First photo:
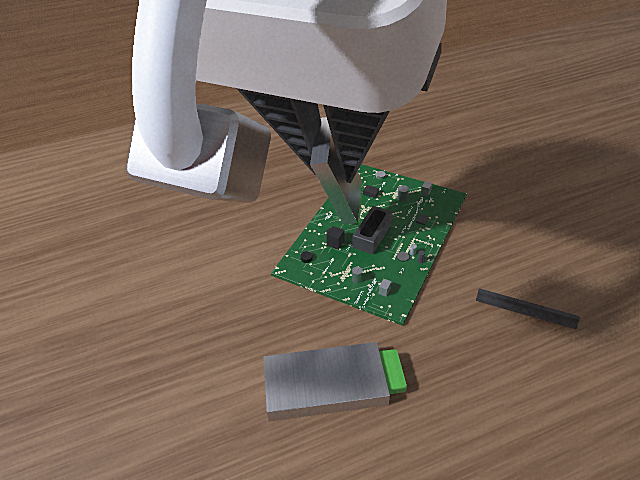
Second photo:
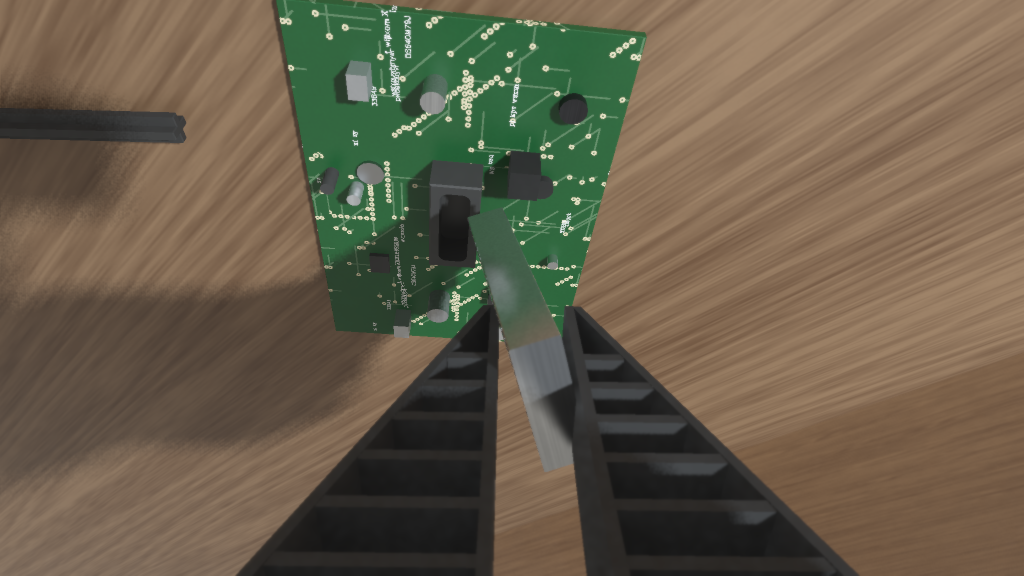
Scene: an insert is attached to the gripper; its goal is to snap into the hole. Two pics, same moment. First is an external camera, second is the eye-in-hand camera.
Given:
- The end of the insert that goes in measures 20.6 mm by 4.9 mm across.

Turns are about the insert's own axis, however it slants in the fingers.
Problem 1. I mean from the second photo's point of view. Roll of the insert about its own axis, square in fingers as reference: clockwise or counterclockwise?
Counterclockwise

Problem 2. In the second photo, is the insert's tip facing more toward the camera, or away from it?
Away

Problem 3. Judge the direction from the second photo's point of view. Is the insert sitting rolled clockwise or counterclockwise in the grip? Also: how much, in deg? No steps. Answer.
15° counterclockwise

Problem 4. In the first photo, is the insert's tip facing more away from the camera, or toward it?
Away

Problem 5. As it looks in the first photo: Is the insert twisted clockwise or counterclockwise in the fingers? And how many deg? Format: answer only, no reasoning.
15° counterclockwise

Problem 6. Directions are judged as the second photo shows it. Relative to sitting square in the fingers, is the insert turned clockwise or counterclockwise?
Counterclockwise
